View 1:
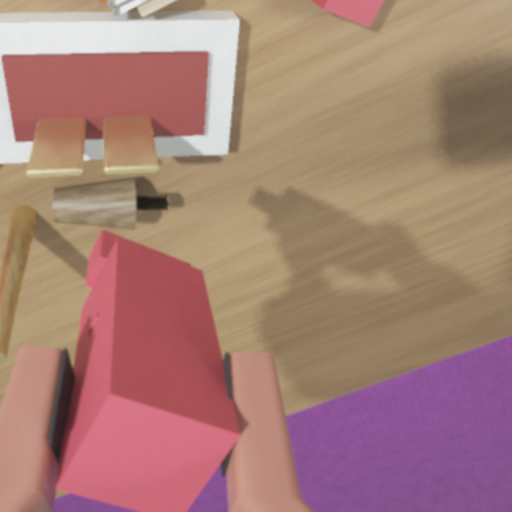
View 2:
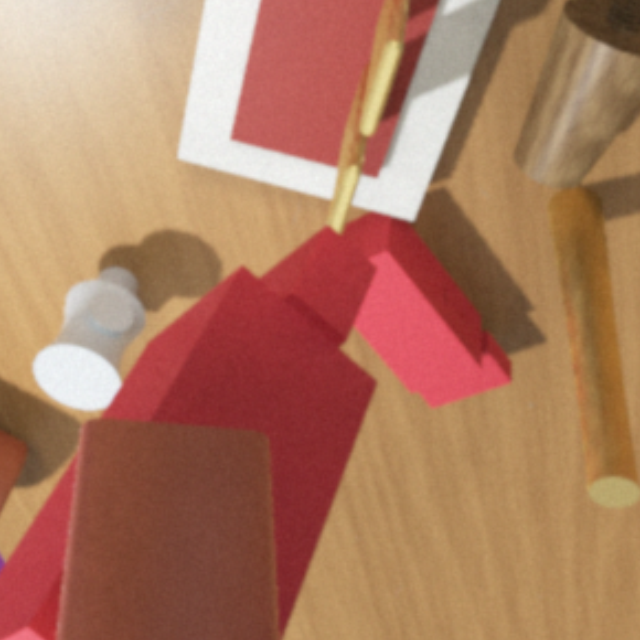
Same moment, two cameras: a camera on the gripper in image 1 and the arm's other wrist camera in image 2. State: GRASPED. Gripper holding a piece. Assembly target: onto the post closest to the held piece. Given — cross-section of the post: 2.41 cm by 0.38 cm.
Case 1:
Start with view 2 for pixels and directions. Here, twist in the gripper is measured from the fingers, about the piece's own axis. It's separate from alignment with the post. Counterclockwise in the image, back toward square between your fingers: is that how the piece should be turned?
Yes
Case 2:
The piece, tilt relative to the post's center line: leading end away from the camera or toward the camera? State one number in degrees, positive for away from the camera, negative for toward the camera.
-1
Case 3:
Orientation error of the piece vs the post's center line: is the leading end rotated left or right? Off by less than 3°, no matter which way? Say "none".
right
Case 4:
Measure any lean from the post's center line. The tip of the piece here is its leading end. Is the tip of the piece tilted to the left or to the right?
The tip is tilted to the right.
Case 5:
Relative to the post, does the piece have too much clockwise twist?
Yes.
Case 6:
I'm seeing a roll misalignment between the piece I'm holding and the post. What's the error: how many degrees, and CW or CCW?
26° CW
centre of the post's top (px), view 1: (131, 171)
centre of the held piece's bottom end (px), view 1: (140, 259)
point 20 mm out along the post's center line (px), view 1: (134, 197)
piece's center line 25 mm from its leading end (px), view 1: (142, 307)
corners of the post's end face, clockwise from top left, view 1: (106, 170), (156, 168), (156, 171), (106, 174)
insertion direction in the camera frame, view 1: [-0.11, -0.54, 0.83]
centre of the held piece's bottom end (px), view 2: (293, 290)
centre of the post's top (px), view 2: (380, 92)
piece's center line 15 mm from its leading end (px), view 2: (260, 354)
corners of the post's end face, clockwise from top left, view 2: (389, 47), (398, 49), (370, 134), (362, 132)
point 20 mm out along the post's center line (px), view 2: (372, 143)
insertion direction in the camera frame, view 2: [0.22, -0.59, 0.78]
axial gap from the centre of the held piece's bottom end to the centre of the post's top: 67.8 mm
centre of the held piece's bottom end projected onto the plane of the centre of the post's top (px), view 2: (338, 81)
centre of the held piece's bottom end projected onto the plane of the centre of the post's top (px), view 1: (131, 152)
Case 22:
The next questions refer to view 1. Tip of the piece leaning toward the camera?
No
